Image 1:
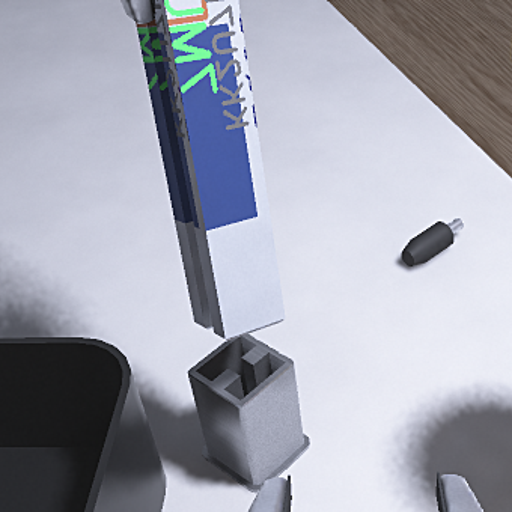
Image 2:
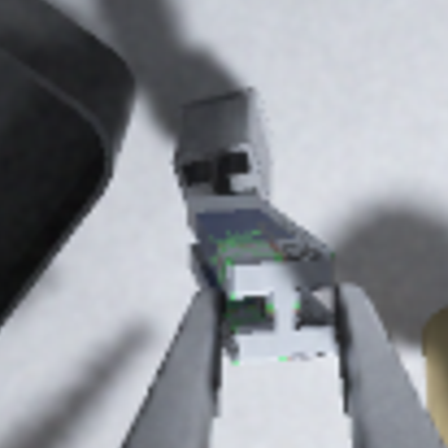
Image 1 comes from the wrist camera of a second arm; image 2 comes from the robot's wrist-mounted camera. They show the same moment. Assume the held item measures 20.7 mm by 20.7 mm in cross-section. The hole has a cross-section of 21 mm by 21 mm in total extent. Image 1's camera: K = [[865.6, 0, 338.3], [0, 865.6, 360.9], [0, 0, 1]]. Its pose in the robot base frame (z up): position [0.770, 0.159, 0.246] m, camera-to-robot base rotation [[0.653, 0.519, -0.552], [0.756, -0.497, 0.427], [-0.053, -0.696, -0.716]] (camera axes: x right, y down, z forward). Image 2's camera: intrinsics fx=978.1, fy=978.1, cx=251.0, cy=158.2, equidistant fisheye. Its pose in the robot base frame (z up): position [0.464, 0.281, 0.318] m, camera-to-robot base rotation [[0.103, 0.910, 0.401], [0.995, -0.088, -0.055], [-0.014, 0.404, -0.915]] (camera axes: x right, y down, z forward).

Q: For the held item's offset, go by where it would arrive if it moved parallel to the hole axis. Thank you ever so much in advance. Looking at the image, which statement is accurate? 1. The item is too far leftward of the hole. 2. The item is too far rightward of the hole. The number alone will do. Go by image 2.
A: 2

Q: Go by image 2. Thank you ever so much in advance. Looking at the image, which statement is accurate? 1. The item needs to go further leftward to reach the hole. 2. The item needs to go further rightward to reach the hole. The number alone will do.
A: 1
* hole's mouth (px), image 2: (222, 187)

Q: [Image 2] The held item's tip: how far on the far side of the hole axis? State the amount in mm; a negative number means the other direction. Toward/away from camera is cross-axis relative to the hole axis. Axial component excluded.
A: 3.7

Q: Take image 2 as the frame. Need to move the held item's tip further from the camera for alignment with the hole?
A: no

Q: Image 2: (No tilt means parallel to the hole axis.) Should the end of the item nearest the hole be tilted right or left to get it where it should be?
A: right

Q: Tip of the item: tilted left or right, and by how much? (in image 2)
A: Left by 7°
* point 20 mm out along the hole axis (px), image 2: (219, 216)
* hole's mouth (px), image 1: (240, 366)
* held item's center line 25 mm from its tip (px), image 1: (226, 245)

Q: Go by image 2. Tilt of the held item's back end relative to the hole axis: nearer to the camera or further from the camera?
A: nearer

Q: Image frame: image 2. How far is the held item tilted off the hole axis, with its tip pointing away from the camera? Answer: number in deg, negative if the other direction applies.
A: 20
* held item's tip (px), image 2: (222, 230)
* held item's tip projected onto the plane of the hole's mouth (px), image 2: (225, 197)
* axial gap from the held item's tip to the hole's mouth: 21.6 mm
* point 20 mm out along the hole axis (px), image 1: (232, 322)

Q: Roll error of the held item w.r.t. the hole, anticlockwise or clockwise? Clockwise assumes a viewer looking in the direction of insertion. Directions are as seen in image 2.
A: clockwise
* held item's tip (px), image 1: (240, 323)
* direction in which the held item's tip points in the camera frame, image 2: [-0.14, -0.07, 0.99]
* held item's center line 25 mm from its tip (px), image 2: (232, 243)
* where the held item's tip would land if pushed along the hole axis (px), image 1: (248, 372)

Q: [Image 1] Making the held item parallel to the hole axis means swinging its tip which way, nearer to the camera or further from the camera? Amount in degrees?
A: 21° further

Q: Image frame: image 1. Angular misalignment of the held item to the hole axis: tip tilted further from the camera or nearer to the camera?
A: nearer
